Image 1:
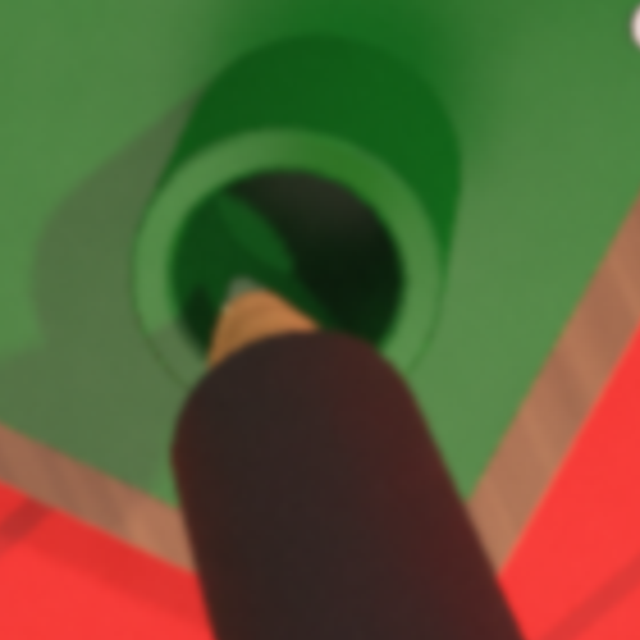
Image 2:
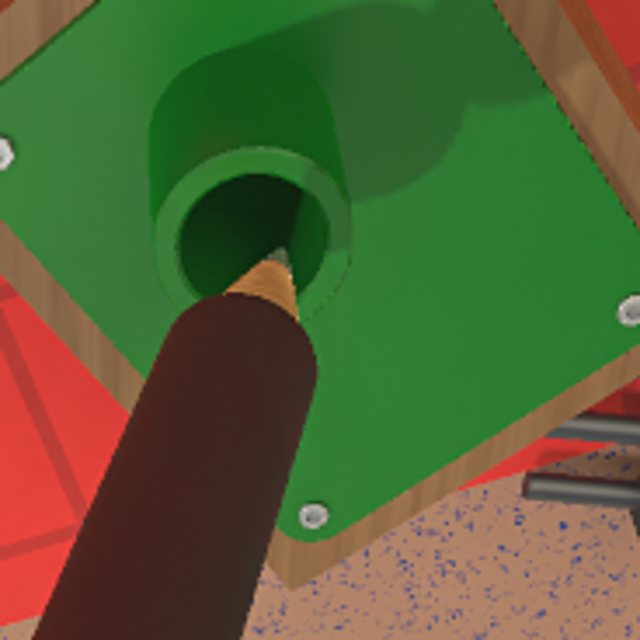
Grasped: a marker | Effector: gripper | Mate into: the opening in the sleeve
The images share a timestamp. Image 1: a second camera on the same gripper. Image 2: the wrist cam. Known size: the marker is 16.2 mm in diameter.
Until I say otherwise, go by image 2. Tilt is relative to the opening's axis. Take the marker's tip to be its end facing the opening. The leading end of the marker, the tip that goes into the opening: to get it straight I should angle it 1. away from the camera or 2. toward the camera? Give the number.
2

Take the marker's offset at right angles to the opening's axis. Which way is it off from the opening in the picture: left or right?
Right

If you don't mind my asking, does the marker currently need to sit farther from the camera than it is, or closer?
closer

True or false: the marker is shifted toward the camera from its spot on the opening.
False

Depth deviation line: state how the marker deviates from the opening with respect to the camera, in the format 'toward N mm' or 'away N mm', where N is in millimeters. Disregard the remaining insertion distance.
away 1.4 mm

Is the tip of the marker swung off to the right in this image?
Yes.
